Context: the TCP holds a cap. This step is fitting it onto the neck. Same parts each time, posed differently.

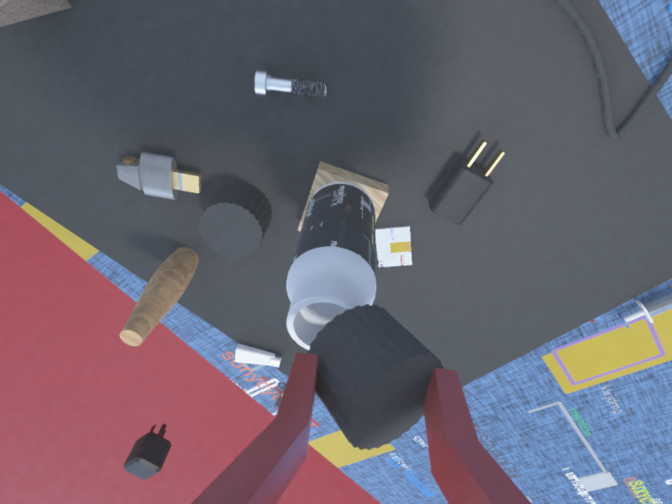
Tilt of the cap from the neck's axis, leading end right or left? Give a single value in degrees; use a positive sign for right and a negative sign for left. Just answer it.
-34
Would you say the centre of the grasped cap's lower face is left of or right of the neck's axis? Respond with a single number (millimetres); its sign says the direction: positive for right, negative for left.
11.0
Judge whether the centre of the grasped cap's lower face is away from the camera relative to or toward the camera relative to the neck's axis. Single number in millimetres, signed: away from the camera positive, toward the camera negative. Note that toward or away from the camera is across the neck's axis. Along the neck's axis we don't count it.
-4.2
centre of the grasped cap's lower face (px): (350, 348)
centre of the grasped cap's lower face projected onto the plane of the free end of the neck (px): (352, 322)
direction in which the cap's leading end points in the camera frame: [-0.50, -0.44, 0.74]

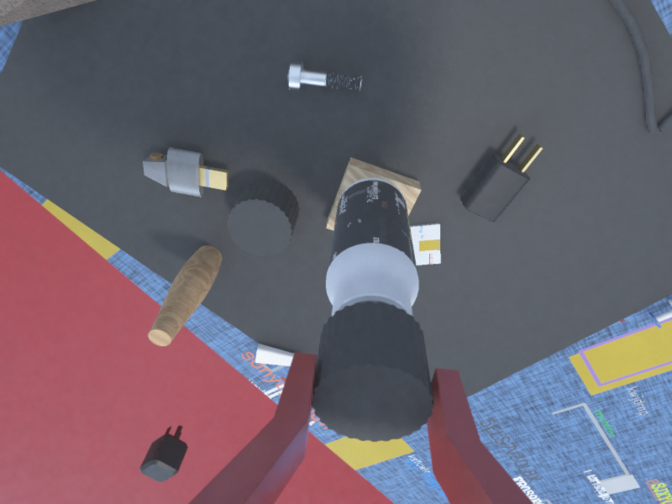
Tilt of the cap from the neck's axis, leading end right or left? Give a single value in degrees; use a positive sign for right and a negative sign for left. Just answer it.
0
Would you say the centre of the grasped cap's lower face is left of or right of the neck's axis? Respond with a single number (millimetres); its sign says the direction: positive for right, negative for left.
0.0
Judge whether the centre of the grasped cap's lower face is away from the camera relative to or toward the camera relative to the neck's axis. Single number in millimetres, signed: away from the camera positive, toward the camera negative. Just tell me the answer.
0.0
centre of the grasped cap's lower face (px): (371, 341)
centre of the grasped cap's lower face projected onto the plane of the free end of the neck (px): (371, 326)
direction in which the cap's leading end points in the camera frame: [0.07, -0.54, 0.84]

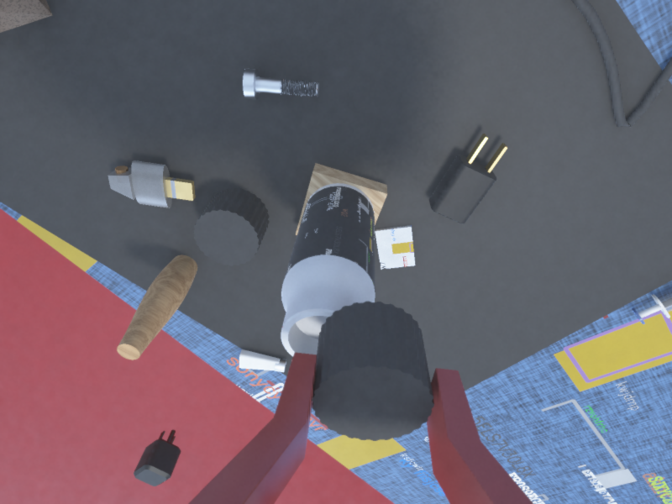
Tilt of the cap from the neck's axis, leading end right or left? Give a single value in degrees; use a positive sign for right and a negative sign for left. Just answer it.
-2
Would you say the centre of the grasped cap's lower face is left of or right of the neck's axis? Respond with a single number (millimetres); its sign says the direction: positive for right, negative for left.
19.4
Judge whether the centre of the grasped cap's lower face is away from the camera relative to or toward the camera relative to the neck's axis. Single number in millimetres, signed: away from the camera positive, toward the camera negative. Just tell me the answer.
-5.0
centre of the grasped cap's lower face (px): (370, 340)
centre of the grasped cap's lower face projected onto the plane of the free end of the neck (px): (370, 336)
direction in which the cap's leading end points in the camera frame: [0.05, -0.56, 0.83]

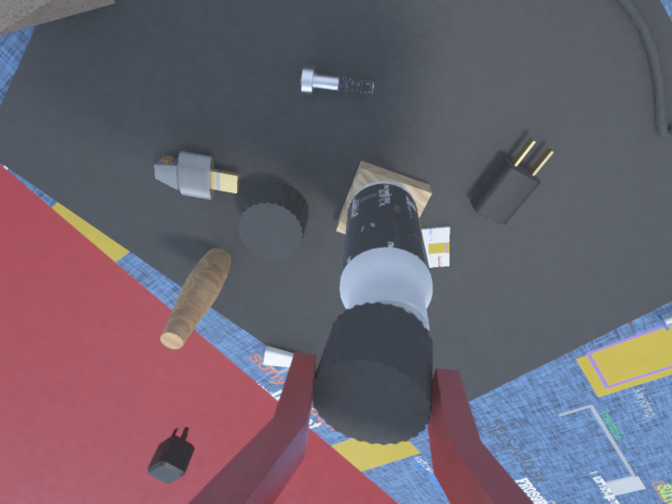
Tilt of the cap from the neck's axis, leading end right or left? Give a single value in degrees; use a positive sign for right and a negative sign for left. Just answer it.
8
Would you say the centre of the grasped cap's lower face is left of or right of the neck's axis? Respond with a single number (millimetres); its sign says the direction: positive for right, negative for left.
-3.1
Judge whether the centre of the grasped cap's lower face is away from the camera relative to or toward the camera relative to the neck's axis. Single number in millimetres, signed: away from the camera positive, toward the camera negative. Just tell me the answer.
-1.3
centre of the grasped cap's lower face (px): (380, 343)
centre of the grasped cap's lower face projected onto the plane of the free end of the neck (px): (380, 328)
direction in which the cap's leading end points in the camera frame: [0.22, -0.49, 0.84]
